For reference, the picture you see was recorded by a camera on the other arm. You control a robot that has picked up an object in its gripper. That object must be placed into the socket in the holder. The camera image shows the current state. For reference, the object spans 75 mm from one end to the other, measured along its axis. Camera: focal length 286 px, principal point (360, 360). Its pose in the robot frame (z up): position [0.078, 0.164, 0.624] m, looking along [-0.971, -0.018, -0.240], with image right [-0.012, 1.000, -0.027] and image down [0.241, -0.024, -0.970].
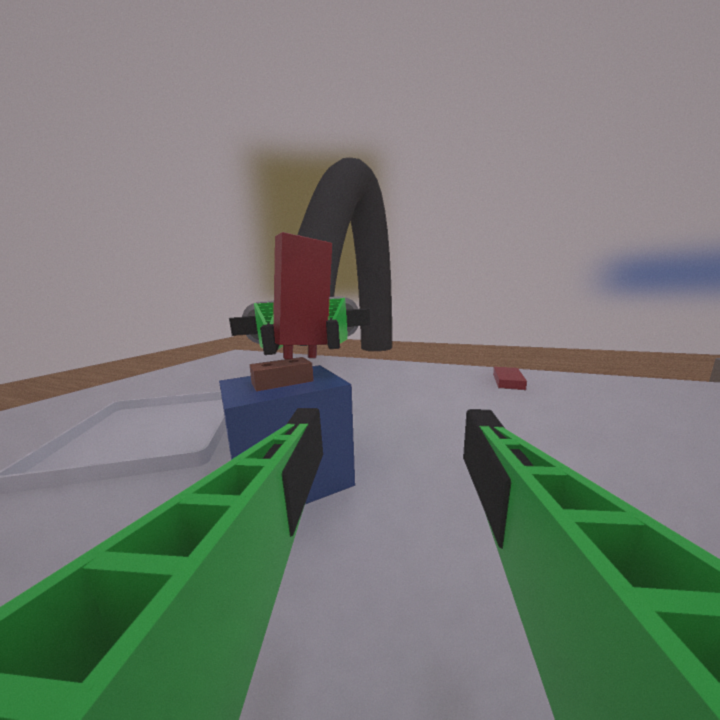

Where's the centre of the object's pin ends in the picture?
(300, 358)
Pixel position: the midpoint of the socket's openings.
(280, 363)
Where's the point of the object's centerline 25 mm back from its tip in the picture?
(301, 320)
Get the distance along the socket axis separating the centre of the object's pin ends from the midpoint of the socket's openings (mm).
2
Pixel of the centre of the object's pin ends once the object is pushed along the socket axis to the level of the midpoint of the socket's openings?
(300, 360)
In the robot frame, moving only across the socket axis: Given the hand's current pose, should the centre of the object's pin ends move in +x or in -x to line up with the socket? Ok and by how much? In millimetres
5 mm +x
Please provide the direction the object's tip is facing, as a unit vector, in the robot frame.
[0.09, -0.09, -0.99]
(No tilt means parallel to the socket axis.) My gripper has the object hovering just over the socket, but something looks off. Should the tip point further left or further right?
Further right.
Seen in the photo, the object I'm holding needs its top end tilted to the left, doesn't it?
Yes
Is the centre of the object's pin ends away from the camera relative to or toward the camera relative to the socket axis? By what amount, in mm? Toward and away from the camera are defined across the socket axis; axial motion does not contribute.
Unclear from this view: probably between 3 mm toward and 9 mm away. I'd look again from closer, or from another side.
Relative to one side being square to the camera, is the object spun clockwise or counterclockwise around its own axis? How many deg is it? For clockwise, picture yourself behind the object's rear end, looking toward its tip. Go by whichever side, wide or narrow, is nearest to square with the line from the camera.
23° counterclockwise
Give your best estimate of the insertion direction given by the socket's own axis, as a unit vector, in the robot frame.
[0.00, 0.00, -1.00]
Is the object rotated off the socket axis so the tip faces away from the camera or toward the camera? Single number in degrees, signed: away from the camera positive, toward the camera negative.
-4
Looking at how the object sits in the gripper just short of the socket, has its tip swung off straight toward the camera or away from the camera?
Its tip has swung 4° toward the camera.
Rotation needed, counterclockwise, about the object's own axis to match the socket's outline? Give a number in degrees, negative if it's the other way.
-6
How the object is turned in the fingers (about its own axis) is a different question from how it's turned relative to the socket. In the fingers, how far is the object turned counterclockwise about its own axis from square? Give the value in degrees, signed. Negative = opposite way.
24
